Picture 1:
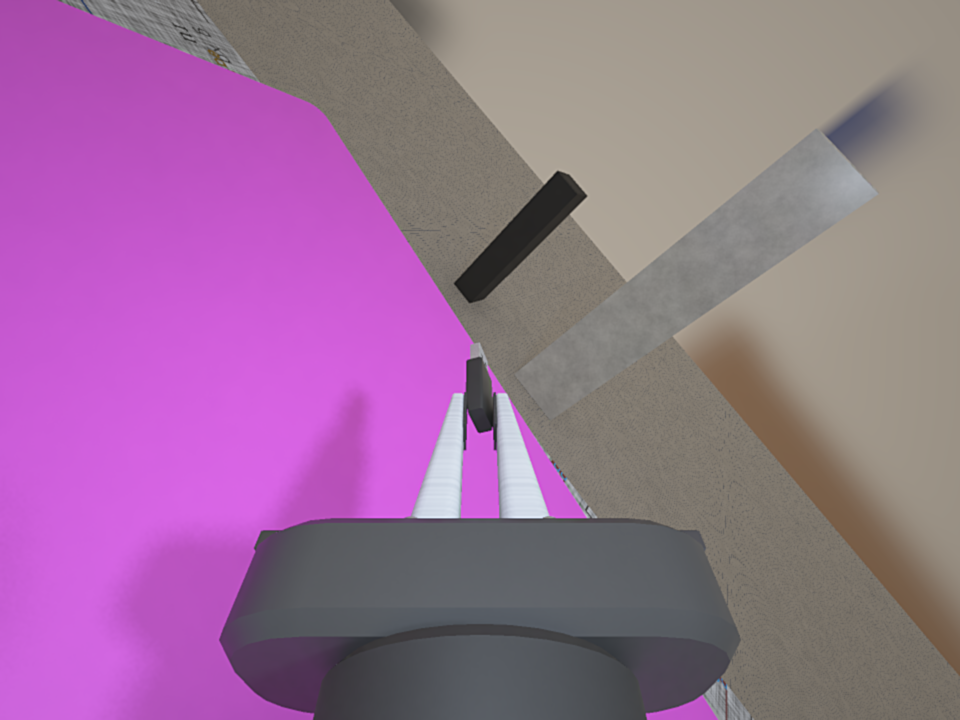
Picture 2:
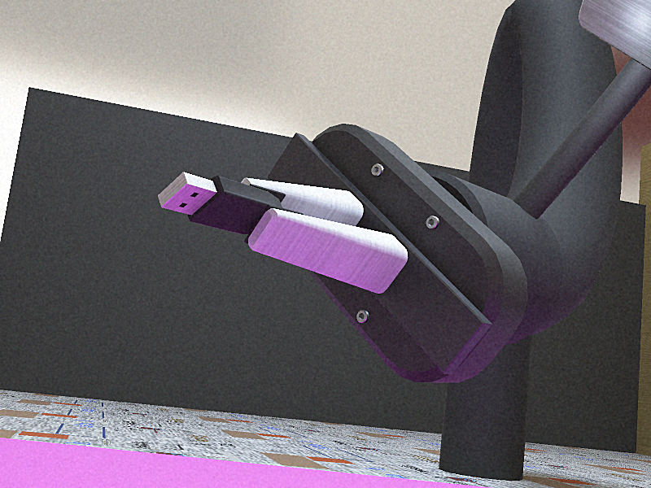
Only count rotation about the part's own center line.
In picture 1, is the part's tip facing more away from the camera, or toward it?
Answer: away

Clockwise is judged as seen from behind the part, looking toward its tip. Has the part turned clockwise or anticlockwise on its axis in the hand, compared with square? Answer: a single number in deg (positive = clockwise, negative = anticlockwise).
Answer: -18.0
